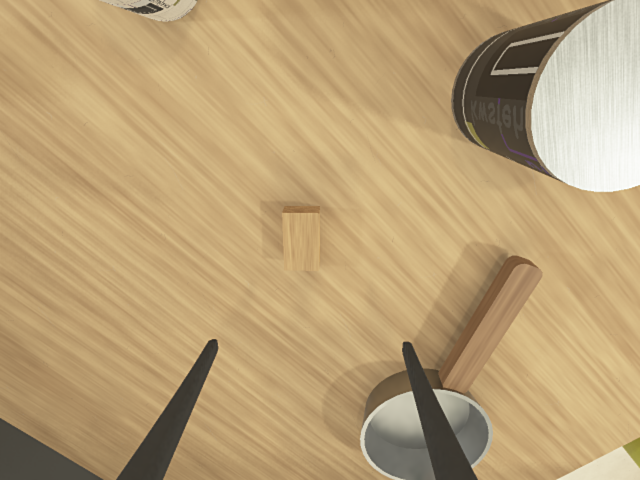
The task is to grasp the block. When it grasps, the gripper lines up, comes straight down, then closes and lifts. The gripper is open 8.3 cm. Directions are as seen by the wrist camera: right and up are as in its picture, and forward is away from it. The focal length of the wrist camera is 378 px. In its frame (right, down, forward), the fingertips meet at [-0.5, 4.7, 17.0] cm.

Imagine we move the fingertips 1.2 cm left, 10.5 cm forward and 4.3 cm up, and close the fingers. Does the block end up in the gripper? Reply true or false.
false

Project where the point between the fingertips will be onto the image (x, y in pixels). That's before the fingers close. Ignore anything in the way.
[297, 246]
